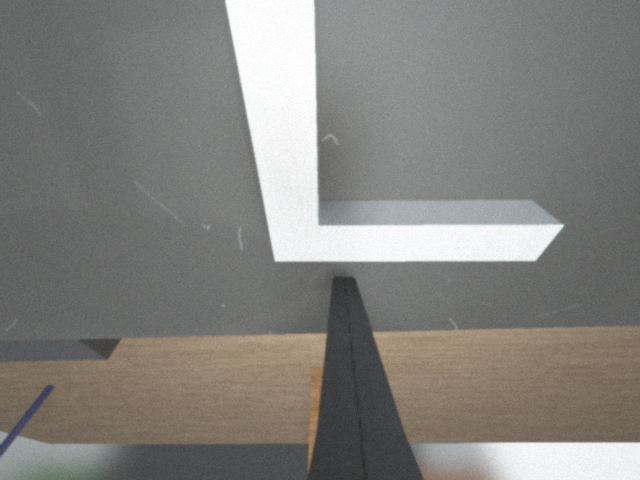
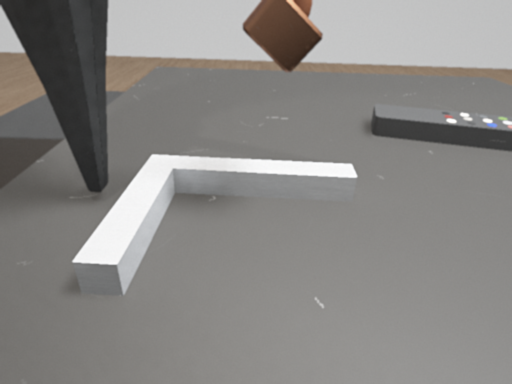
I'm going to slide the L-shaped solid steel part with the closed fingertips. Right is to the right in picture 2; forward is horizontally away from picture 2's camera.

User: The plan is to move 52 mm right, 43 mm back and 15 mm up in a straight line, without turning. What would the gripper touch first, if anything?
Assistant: The L-shaped solid steel part
